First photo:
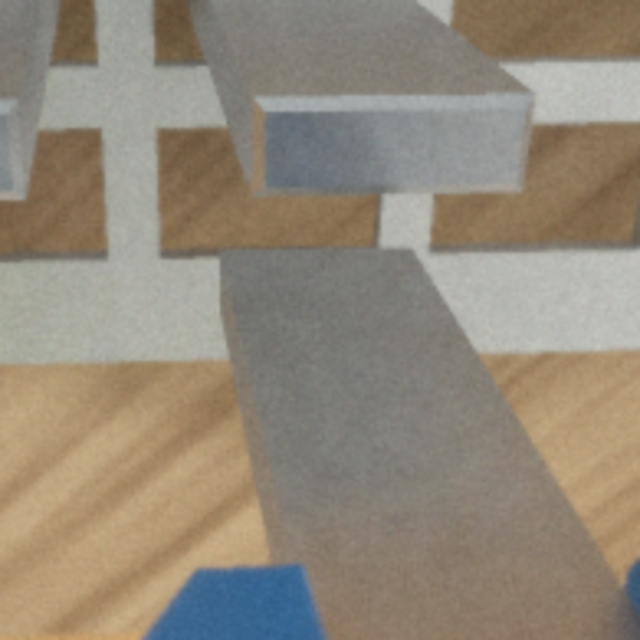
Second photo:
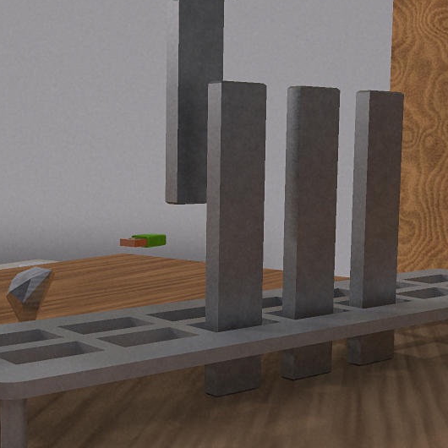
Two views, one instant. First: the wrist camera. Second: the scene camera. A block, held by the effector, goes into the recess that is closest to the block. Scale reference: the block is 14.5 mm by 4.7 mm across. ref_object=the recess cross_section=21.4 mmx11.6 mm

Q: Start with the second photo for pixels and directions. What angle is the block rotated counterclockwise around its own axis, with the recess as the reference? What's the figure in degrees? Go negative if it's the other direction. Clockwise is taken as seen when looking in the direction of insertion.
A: 0

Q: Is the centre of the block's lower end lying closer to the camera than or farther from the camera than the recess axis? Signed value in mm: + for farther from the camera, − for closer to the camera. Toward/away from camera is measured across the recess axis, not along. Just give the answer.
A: -1.0

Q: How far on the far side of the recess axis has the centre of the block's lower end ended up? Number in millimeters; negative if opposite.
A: -1.0
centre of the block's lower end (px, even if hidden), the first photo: [313, 278]
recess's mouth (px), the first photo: [271, 193]
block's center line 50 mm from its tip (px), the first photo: [447, 614]
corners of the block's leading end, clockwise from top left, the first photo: [227, 255], [402, 252], [398, 300], [227, 303]
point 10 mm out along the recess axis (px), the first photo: [282, 223]
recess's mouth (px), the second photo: [191, 313]
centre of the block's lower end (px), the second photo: [193, 203]
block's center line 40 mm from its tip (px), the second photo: [195, 42]
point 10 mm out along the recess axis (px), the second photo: [191, 275]
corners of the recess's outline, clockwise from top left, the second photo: [144, 314], [207, 305], [236, 312], [172, 321]
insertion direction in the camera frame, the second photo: [-0.01, 0.99, 0.13]
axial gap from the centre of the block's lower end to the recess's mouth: 28.6 mm
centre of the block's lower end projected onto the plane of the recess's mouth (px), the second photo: [192, 314]
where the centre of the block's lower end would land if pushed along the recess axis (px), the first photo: [275, 182]
